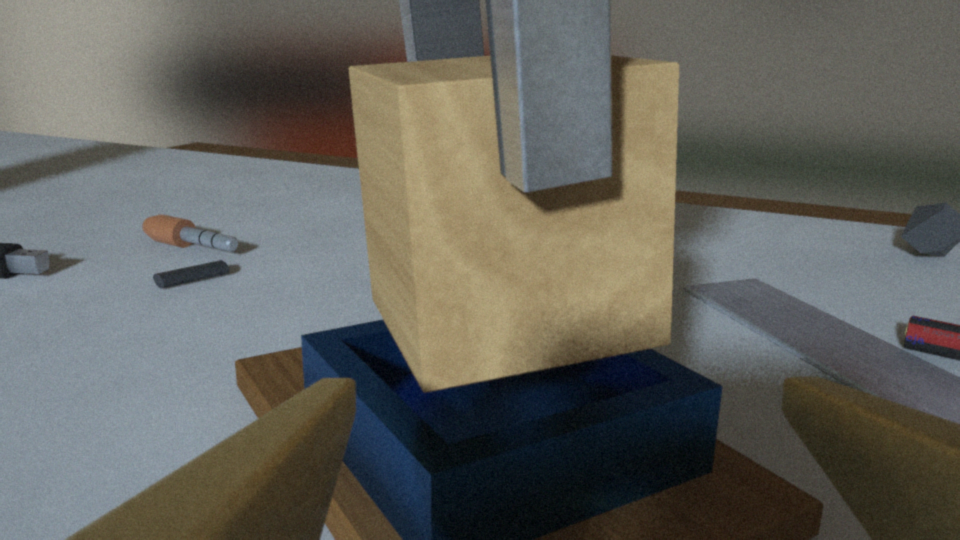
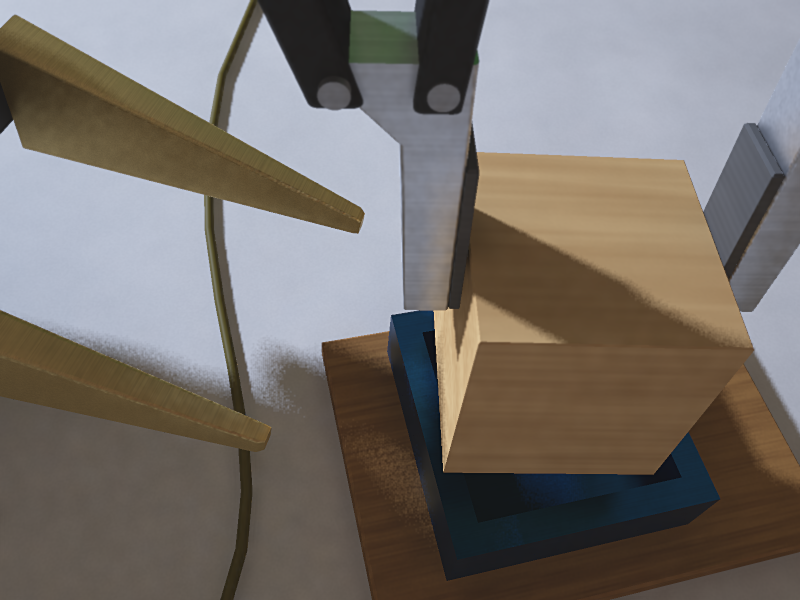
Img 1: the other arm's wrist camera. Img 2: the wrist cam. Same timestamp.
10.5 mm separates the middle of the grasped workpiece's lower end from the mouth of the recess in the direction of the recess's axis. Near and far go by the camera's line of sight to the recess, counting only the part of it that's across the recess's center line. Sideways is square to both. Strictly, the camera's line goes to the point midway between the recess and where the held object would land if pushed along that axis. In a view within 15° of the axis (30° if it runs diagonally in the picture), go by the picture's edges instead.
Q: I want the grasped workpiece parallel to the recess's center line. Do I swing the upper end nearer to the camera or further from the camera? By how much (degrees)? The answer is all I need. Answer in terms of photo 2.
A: nearer, 3°
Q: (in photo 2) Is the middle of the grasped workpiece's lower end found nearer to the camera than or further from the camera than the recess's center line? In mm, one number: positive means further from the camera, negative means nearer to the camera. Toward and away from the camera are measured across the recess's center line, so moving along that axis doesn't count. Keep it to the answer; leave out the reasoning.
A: -2.6
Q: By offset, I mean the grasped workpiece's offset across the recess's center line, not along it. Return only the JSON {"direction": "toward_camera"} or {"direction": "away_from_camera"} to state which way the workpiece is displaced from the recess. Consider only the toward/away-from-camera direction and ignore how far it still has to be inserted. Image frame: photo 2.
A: {"direction": "toward_camera"}
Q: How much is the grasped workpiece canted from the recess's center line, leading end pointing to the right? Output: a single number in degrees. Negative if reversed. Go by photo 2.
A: 2
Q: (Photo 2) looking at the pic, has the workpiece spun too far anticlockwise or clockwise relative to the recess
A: clockwise
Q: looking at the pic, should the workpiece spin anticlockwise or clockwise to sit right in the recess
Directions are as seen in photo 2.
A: anticlockwise
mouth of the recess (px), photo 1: (498, 358)
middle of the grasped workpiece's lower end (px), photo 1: (507, 321)
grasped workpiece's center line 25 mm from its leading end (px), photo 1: (502, 200)
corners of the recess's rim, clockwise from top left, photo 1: (340, 339), (531, 301), (672, 379), (448, 444)
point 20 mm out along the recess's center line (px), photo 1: (500, 268)
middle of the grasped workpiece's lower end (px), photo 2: (535, 382)
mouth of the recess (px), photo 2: (545, 401)
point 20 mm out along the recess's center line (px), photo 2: (566, 362)
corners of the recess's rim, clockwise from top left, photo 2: (422, 332), (601, 301), (681, 477), (477, 522)
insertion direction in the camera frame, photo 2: [-0.07, 0.55, 0.83]
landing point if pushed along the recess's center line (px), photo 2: (525, 401)
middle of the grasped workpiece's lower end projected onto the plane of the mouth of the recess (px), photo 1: (506, 368)
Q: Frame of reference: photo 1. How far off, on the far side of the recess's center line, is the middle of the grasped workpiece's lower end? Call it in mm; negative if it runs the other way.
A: -4.7
